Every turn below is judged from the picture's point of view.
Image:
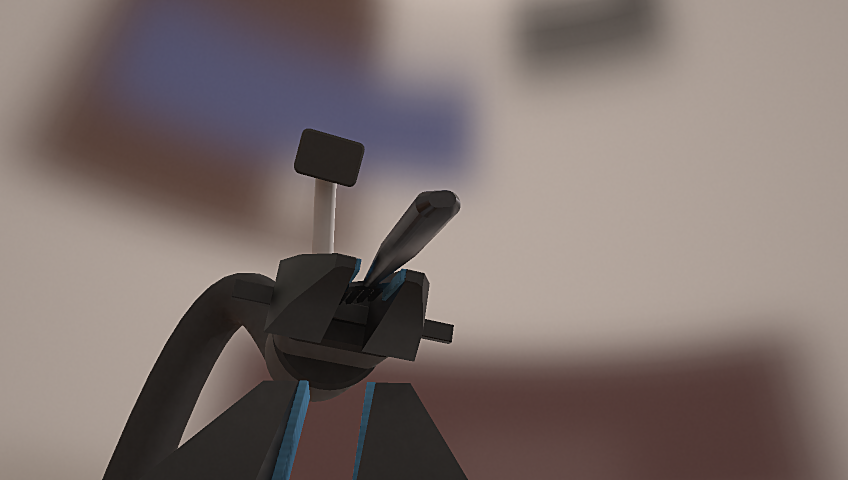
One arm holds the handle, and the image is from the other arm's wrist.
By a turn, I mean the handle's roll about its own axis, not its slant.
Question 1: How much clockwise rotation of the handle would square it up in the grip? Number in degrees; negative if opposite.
19
